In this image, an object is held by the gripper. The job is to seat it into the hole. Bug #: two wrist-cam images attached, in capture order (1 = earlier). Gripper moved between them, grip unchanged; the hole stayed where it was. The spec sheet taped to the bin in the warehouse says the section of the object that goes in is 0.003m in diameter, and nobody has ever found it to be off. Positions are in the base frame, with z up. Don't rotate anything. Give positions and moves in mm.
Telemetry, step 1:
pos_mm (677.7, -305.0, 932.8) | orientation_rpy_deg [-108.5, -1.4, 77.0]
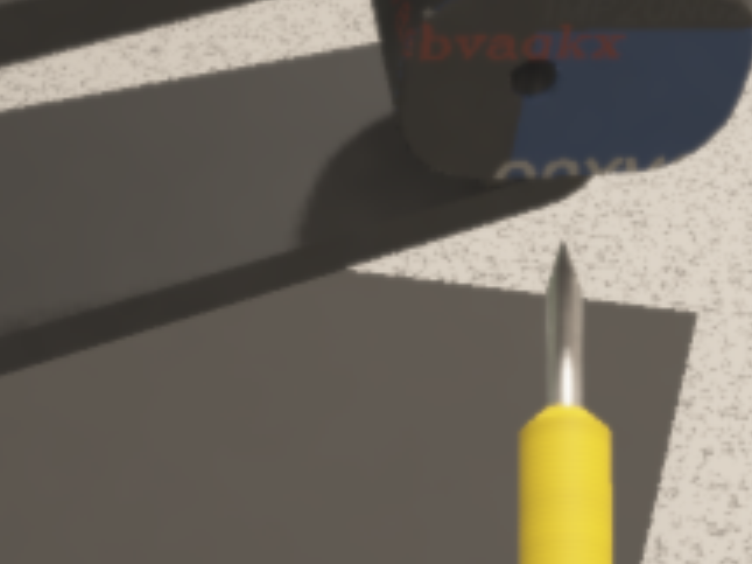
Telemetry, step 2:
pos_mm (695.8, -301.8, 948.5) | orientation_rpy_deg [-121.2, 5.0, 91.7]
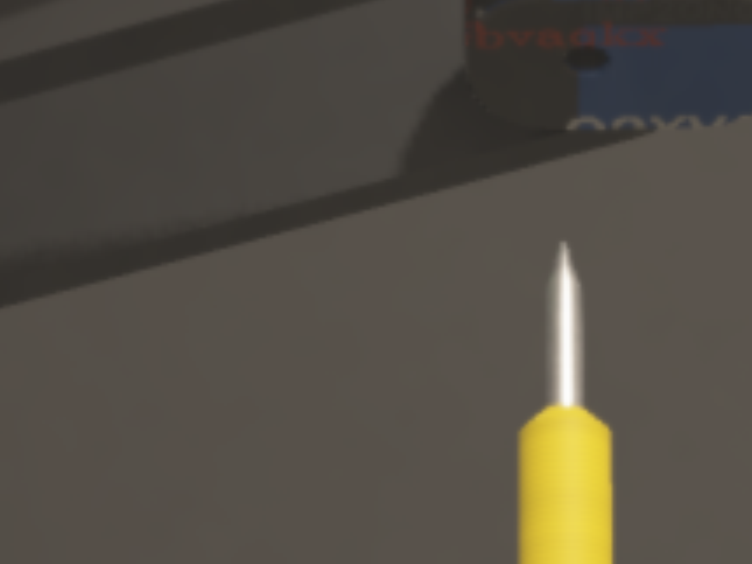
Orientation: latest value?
[-121.2, 5.0, 91.7]
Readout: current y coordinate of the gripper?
-301.8
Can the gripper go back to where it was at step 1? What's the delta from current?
(-18.1, -3.2, -15.7)
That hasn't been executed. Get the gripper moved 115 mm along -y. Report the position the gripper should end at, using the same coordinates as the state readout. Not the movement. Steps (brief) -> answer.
Now at (695.8, -301.8, 948.5)
Move by (0.0, -115.0, 0.0)
x: 695.8 + 0.0 = 695.8
y: -301.8 - 115.0 = -416.8
z: 948.5 + 0.0 = 948.5
So: (695.8, -416.8, 948.5)
